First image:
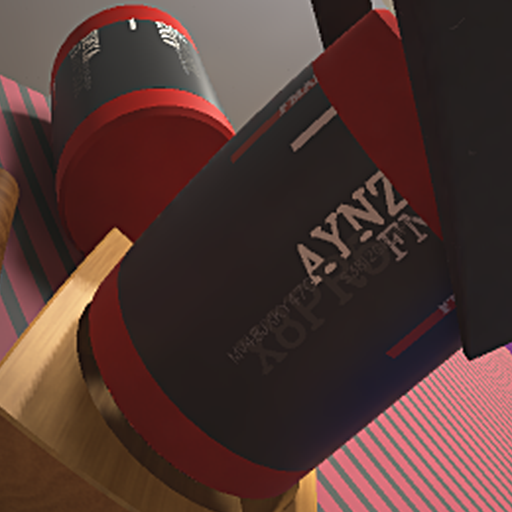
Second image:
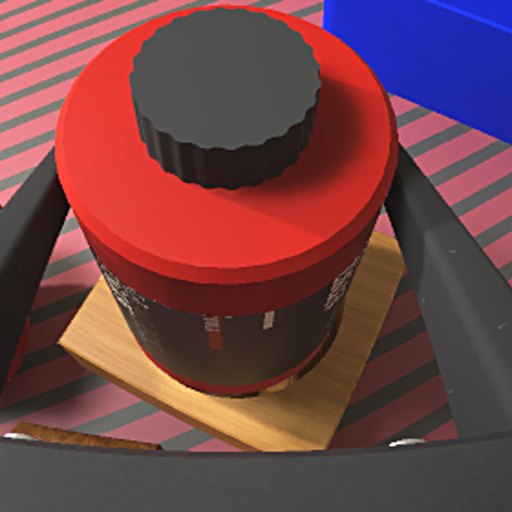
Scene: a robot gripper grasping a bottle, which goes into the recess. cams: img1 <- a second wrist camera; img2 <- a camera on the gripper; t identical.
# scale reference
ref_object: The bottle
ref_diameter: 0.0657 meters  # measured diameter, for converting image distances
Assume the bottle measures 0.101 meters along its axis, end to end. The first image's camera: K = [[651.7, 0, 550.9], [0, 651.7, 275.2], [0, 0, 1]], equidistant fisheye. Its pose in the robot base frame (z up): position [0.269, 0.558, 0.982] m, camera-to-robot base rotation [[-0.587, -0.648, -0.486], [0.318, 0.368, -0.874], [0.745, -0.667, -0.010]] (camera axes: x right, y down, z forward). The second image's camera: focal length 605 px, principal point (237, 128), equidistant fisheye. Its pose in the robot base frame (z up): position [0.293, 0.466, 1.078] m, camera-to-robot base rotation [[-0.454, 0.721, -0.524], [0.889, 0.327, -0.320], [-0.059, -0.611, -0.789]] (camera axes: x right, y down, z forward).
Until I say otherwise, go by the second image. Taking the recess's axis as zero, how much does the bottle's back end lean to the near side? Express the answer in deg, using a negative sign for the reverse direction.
1

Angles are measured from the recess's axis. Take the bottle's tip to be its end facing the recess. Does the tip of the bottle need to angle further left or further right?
Further right

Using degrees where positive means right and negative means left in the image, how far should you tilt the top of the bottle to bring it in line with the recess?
-3°
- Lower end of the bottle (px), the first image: (199, 382)
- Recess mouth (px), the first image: (195, 397)
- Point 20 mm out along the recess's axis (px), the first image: (246, 343)
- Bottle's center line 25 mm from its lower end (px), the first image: (265, 316)
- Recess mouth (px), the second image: (237, 294)
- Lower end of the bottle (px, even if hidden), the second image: (230, 292)
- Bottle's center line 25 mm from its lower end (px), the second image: (229, 259)
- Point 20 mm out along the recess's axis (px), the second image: (233, 268)
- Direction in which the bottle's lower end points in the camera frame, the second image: [0.00, 0.60, 0.80]
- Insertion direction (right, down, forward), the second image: [0.06, 0.61, 0.79]
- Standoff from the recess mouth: 3.4 mm
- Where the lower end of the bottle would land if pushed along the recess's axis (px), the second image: (231, 296)
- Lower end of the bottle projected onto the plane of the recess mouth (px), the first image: (190, 391)

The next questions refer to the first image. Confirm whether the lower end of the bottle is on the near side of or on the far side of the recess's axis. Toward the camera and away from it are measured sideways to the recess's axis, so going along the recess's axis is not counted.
Far side
